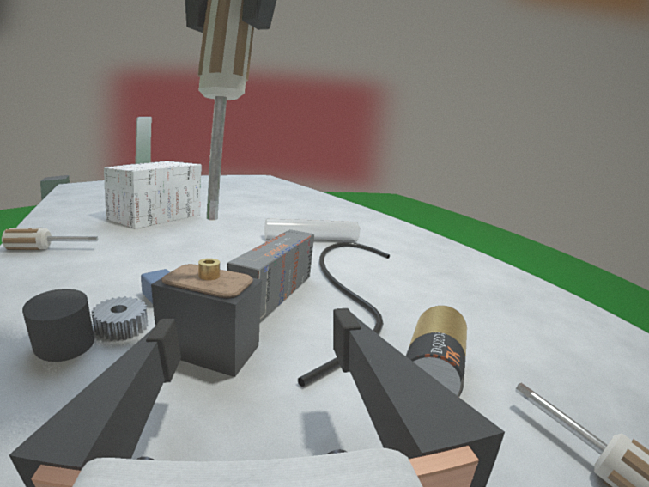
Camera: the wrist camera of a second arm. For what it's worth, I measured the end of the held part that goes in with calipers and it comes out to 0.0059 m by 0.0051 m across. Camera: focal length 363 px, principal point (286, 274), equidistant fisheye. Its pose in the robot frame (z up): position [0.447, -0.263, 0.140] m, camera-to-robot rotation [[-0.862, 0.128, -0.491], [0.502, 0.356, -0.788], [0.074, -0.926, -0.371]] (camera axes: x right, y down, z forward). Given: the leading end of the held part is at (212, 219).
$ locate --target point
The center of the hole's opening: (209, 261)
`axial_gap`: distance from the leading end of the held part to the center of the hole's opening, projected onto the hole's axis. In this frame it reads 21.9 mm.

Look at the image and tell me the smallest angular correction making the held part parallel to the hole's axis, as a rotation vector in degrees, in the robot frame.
[-3, 3, 0]

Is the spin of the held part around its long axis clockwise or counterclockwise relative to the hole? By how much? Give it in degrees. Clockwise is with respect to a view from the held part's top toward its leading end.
Hard to tell from this view: probably between 12° clockwise and 29° counterclockwise. I'd look again from closer, or from another side.

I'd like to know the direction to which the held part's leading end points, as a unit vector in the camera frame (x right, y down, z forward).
[-0.09, 0.95, 0.30]

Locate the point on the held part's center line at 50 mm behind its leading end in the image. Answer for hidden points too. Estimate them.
(218, 120)

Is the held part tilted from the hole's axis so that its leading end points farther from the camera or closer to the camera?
Closer

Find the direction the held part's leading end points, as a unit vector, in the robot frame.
[0.05, 0.05, -1.00]

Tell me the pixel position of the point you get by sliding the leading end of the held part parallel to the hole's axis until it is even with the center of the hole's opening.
(211, 260)

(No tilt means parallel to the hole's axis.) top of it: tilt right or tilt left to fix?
left

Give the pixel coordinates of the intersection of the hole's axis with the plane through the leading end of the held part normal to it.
(209, 220)

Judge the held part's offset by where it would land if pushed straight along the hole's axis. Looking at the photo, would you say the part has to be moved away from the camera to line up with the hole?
No

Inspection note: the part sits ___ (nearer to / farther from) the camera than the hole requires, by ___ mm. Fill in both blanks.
Farther from, 2.3 mm

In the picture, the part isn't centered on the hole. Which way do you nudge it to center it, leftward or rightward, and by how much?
Leftward, 1.3 mm

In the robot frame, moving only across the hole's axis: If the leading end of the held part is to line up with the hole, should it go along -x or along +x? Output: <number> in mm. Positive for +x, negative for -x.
2.0
